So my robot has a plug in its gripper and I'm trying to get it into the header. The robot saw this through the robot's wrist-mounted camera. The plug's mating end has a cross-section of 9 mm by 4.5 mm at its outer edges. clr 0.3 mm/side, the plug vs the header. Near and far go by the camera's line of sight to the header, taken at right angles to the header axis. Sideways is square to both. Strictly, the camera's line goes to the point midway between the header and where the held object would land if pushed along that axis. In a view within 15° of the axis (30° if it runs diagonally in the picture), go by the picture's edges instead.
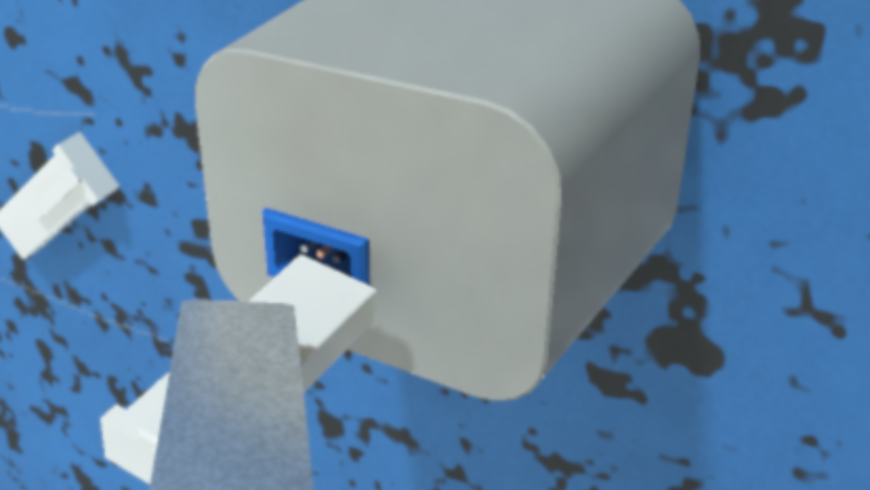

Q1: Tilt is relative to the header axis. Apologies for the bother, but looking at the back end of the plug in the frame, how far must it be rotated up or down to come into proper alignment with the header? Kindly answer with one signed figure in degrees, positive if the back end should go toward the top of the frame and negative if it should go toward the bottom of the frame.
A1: +2°
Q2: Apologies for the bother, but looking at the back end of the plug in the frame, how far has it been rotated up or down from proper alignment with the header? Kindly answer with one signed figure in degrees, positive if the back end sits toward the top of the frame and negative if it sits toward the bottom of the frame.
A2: -2°
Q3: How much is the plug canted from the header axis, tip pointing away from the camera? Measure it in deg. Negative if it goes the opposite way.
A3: -2
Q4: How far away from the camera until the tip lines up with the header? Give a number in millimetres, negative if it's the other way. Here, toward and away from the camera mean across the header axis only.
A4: 3
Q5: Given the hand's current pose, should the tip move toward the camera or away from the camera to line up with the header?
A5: away
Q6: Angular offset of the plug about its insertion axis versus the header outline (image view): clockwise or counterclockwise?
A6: clockwise
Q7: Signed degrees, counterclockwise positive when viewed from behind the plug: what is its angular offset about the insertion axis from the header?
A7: -8
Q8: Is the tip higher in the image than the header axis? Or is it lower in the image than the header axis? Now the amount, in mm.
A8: lower, 4 mm
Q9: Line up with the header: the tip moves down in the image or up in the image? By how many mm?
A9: up, 4 mm
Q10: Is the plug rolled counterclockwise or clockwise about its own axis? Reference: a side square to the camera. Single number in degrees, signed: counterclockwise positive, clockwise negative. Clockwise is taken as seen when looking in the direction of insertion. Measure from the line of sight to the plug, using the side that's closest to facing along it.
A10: 31
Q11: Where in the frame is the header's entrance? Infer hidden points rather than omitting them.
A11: [311, 261]
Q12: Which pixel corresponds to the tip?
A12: [337, 287]
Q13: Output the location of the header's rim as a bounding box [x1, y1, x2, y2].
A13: [271, 228, 352, 295]
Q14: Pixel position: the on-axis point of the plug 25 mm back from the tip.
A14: [177, 439]
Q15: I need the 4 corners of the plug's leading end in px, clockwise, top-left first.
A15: [300, 252], [378, 287], [375, 322], [299, 287]
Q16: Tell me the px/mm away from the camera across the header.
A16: 6.7
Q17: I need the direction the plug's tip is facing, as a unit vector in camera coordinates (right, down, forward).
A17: [0.62, -0.55, 0.57]
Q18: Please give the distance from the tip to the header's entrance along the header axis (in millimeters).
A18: 3 mm
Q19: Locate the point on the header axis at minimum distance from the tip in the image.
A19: [296, 274]
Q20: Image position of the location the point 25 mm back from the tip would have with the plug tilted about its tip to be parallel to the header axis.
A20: [176, 429]
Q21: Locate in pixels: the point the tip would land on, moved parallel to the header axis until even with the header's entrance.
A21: [352, 274]
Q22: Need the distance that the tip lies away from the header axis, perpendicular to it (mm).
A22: 5 mm
